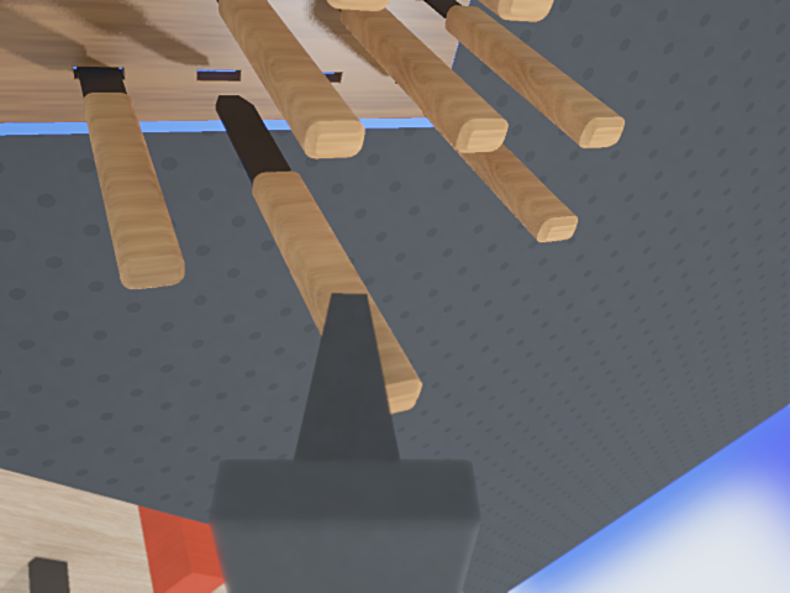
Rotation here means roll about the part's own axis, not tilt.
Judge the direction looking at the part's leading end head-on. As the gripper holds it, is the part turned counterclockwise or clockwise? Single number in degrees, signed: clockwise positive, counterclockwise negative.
-8
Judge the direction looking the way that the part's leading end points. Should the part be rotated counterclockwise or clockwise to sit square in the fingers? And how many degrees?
Counterclockwise, 8 deg
